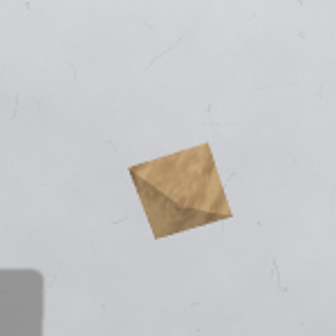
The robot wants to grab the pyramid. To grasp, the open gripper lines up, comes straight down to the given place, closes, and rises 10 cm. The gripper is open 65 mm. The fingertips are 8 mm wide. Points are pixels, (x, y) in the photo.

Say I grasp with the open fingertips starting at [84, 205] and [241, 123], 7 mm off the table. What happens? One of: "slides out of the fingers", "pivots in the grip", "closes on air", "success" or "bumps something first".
closes on air
